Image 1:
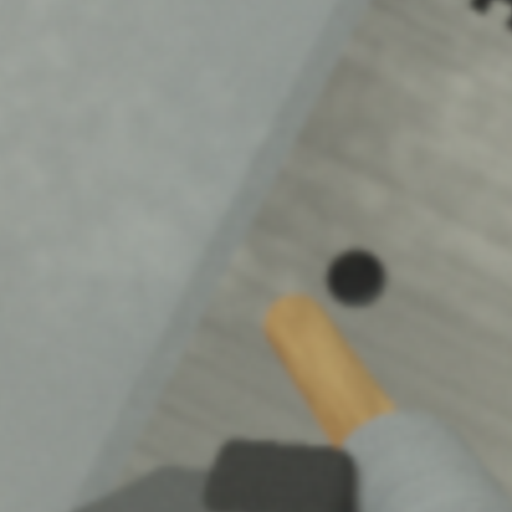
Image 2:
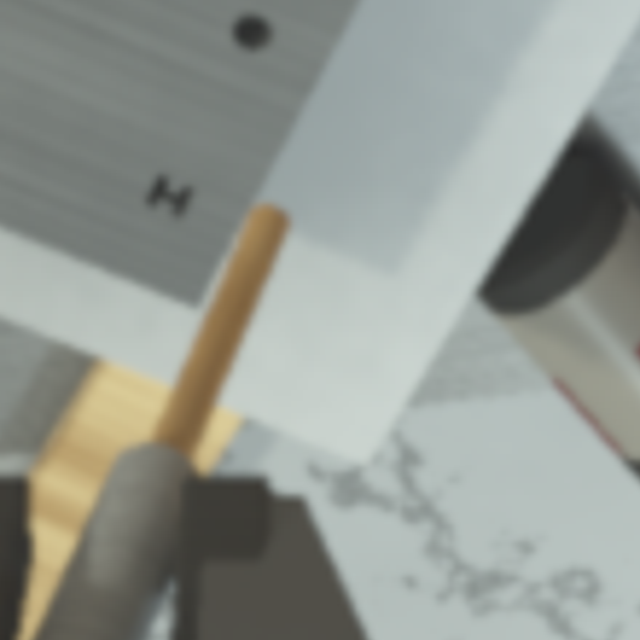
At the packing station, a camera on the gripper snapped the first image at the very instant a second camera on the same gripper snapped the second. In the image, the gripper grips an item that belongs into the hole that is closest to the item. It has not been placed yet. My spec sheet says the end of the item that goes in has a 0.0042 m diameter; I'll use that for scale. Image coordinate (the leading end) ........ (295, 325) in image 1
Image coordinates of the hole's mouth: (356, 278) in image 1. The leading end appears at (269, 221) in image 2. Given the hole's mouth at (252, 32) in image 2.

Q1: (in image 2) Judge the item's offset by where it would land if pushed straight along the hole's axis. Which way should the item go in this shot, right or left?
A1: It should go left.
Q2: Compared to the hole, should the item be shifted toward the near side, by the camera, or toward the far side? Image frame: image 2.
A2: Toward the near side, 1.1 mm.
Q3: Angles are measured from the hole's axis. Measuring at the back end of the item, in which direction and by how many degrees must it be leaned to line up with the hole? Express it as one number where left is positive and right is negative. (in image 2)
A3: -7°
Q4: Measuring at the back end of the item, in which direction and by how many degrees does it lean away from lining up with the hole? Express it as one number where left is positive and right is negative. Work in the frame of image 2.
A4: +7°
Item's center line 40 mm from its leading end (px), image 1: (404, 486)
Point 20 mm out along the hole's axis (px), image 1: (369, 327)
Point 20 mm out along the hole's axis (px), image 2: (228, 128)
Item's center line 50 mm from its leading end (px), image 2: (121, 568)
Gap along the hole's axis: 32.8 mm
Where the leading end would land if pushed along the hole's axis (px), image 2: (303, 53)
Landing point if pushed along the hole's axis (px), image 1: (284, 244)
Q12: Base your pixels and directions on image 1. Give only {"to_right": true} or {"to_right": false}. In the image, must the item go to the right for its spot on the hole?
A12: {"to_right": true}
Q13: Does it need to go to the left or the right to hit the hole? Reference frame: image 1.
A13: right
